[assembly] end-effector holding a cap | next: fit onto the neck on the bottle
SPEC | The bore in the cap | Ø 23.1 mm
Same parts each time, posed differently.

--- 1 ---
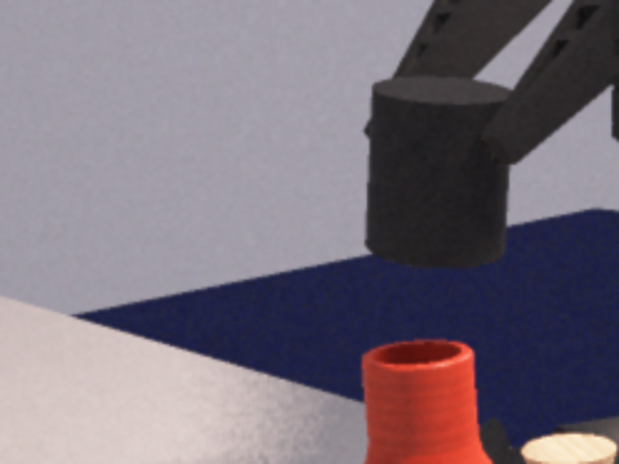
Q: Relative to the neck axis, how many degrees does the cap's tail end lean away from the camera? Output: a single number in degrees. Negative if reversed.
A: -7
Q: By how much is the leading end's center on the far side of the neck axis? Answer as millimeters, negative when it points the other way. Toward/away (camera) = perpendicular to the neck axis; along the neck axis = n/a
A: +3.7
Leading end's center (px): [434, 247]
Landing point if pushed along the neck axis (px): [441, 347]
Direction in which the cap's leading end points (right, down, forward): [-0.05, 0.98, 0.18]

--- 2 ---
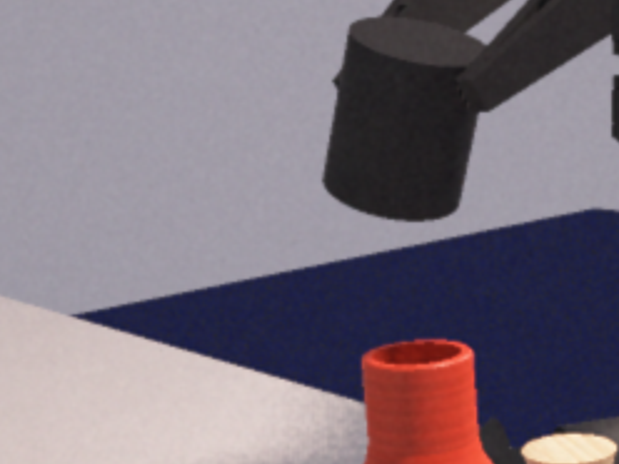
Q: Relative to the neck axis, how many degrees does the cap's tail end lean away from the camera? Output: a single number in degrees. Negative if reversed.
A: -16
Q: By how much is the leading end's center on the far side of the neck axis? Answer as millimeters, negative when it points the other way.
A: +5.2
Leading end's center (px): [391, 191]
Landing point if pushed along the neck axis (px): [402, 348]
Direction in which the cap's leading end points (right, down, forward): [-0.18, 0.93, 0.32]

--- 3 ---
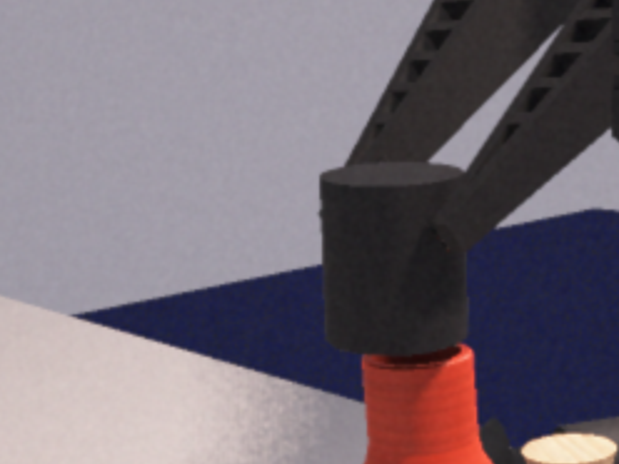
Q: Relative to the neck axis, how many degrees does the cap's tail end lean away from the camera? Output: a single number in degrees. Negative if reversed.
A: -3
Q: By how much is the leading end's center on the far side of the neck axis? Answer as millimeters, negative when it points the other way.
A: -3.1
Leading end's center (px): [396, 335]
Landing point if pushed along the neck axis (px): [398, 358]
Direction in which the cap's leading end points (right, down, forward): [0.03, 0.99, 0.10]

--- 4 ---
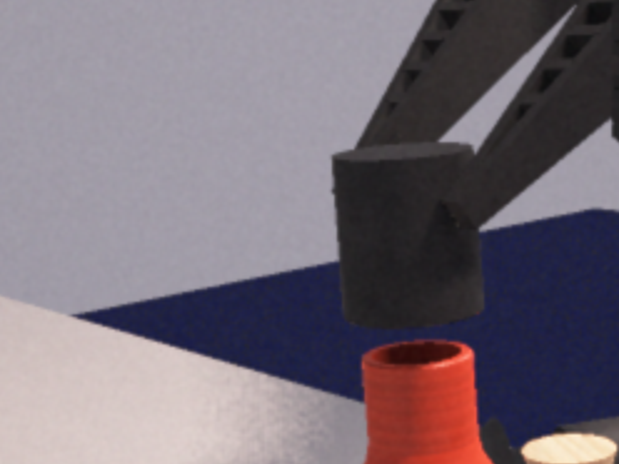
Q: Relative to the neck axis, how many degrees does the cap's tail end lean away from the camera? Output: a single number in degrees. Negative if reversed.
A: 0
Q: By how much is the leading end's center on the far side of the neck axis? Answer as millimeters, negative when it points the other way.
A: 0.0
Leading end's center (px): [413, 312]
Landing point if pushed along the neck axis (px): [416, 353]
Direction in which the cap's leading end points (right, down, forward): [0.07, 1.00, 0.06]

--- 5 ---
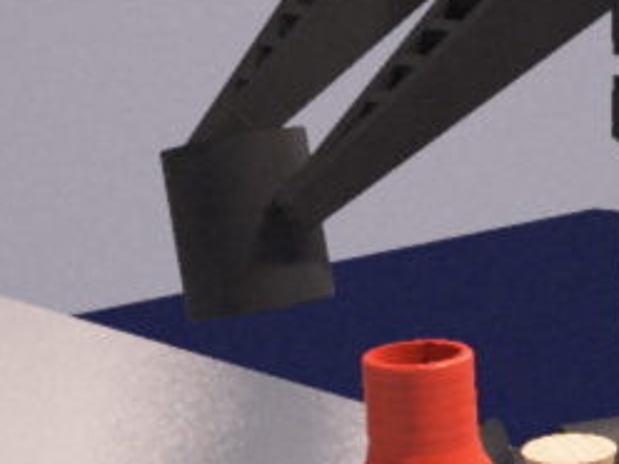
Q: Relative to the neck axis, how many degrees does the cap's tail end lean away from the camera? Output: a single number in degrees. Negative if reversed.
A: +9
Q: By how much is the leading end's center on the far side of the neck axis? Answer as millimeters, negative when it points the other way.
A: -12.1
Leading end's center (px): [262, 308]
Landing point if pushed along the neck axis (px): [267, 381]
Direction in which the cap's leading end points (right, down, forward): [0.18, 0.98, -0.08]

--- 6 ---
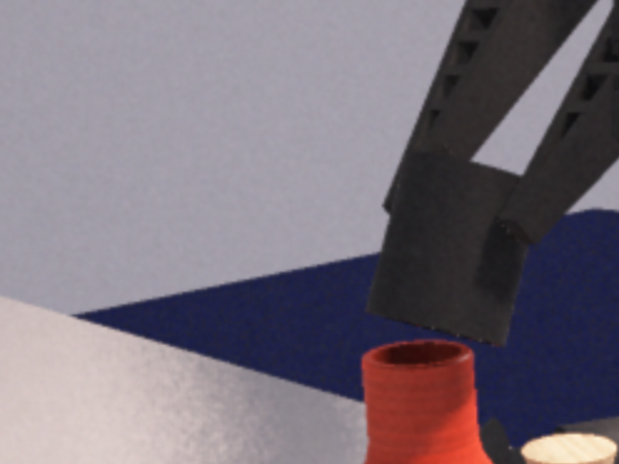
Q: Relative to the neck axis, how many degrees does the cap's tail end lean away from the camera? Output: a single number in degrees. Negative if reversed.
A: +14
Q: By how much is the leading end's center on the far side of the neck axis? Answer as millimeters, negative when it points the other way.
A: -4.2
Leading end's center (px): [434, 329]
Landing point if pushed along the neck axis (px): [436, 357]
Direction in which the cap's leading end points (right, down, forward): [-0.25, 0.95, -0.17]

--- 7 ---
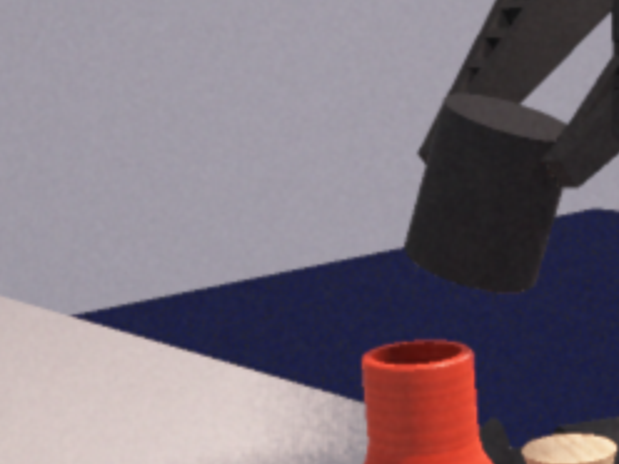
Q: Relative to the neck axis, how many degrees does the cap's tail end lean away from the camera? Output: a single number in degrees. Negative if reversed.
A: -9
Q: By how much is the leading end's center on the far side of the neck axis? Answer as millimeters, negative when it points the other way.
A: +11.1
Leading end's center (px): [469, 264]
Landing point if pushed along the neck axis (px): [474, 336]
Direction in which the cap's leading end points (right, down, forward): [-0.25, 0.94, 0.21]

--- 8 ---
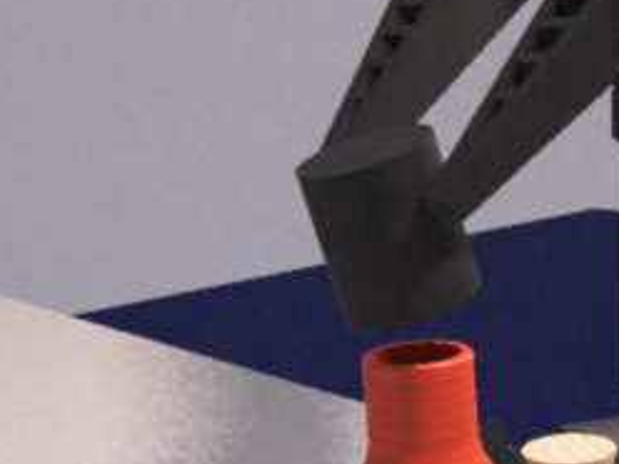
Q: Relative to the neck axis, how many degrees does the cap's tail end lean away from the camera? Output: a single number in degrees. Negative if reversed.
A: -8
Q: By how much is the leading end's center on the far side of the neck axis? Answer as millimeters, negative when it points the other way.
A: +0.1
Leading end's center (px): [413, 300]
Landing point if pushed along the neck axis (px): [416, 353]
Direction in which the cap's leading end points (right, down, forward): [0.30, 0.94, 0.19]
